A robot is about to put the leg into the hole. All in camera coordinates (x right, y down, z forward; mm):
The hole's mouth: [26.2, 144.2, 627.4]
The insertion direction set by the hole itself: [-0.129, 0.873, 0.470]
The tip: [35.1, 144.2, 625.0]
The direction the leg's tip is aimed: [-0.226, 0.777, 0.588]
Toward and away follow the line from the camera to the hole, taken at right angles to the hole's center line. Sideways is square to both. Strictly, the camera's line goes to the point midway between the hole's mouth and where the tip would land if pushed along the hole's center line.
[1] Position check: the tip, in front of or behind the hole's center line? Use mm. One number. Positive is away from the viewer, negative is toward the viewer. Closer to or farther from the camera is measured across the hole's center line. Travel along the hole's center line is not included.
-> -0.7
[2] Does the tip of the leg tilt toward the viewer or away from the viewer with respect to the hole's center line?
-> away
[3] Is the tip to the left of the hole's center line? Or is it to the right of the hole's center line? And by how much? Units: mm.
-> right, 9.0 mm
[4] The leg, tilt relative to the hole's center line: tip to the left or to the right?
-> left
